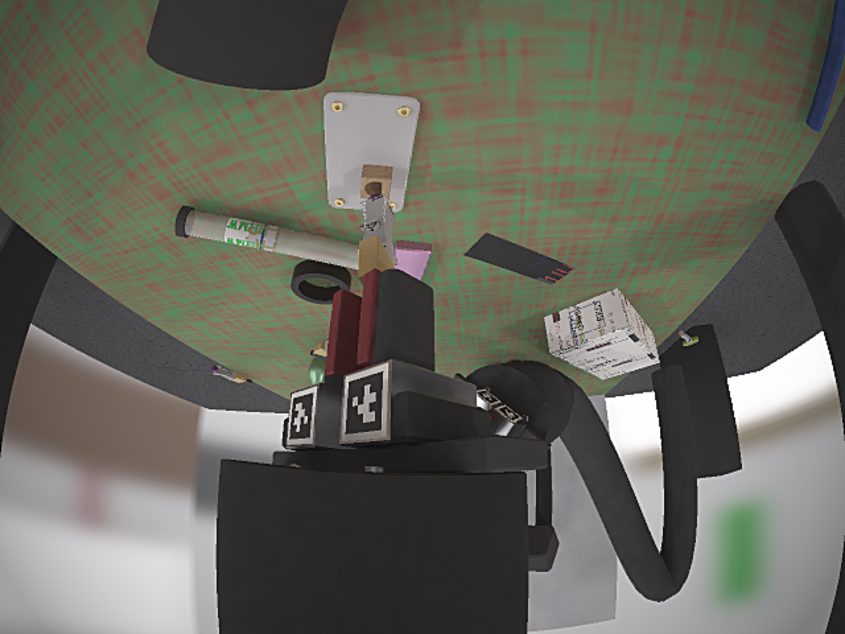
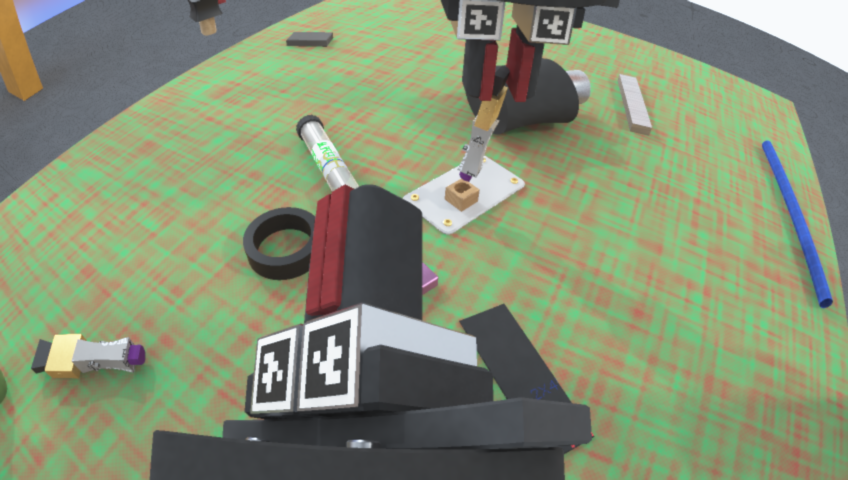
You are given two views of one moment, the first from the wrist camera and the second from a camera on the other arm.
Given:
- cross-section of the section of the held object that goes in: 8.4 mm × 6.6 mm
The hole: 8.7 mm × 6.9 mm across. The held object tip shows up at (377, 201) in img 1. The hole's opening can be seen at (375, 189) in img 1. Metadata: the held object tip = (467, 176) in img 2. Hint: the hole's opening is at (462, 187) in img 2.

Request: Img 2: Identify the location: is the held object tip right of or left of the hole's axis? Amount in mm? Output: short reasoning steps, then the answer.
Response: Tip at (467, 176), hole at (462, 187)
Gap along the axis ≈ 7.6 mm
Pushed straight in, it lands at (465, 188)
Its miss has a component of 2.9 px right
Scale that way ≈ 1.99 px/mm
Offset = 2.9 / 1.99 = 1.5 mm
So: right, 1.5 mm

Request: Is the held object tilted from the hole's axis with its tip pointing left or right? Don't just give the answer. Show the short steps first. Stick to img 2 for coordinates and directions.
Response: Tip at (467, 176)
50 mm back along its center line: (497, 87)
If it were straight, that would be at (477, 87)
The difference has a component of 20.0 px right
At about 2.31 px/mm, that's 20.0 / 2.31 = 8.7 mm
Its tail end leans asin(8.7 / 50) = 10° that way, so its tip points left
So: left

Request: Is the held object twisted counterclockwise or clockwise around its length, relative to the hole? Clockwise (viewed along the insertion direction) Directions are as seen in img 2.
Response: counterclockwise

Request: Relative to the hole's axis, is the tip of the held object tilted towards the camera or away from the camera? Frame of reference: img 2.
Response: towards

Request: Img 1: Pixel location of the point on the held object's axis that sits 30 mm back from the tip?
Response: (378, 252)

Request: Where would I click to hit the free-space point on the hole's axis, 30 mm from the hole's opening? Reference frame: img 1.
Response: (369, 246)

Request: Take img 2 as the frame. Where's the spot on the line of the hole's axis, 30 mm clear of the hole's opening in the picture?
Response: (468, 138)

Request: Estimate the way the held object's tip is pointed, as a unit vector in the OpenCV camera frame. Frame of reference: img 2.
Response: [-0.22, 0.72, 0.66]

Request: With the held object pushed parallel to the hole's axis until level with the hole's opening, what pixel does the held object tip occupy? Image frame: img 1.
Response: (379, 188)
